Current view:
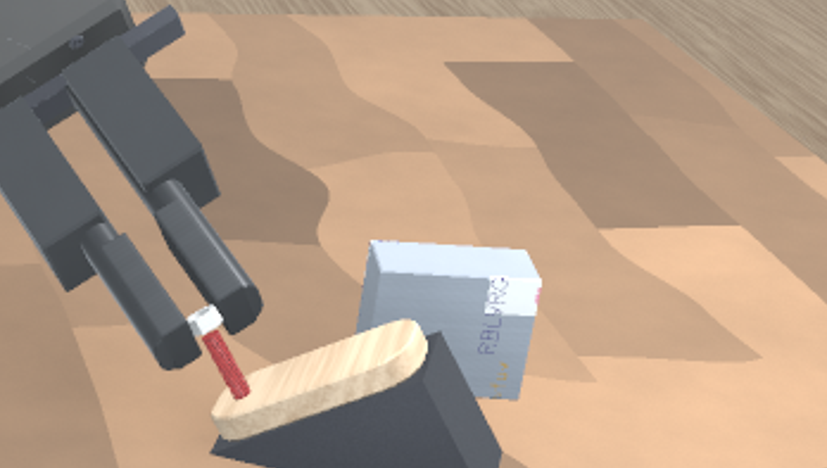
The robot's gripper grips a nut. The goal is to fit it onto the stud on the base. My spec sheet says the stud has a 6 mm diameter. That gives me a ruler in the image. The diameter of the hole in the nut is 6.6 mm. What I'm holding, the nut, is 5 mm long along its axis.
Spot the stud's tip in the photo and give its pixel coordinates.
[210, 335]

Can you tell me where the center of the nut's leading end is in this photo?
[208, 328]

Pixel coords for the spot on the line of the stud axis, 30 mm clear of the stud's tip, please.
[163, 249]

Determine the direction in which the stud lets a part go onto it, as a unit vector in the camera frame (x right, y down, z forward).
[0.48, 0.85, 0.20]

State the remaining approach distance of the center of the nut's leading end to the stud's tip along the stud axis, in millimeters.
2.0 mm

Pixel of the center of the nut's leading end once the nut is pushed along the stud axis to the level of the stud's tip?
[211, 333]

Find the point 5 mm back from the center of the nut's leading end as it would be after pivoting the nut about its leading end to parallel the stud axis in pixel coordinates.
[200, 314]

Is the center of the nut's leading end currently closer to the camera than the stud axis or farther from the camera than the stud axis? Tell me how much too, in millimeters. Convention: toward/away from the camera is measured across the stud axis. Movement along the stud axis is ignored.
Unclear from this view: probably between 1.0 mm closer and 10.0 mm farther. I'd look again from closer, or from another side.

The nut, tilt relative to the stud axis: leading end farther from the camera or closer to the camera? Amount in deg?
3 degrees closer

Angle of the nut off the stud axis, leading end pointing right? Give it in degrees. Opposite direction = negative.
1
